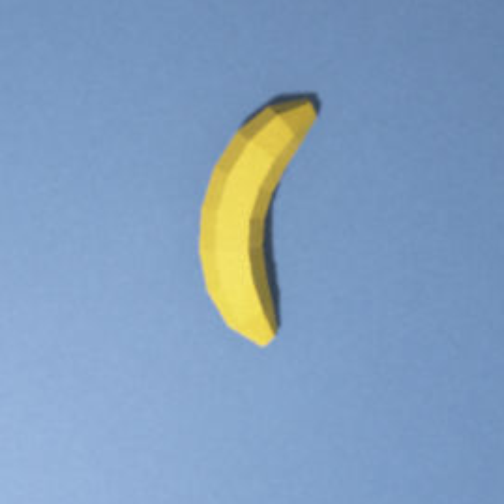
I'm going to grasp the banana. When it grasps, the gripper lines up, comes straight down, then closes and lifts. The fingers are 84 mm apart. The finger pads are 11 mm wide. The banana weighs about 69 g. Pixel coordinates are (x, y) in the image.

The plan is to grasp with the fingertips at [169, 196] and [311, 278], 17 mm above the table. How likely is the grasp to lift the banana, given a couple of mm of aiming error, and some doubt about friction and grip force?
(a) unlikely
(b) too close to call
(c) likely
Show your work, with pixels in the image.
Way in: clear.
The fingers overlap it by 11 mm from their tips.
They meet a corner or a slope.
That's too steep for friction to hold.
Answer: a
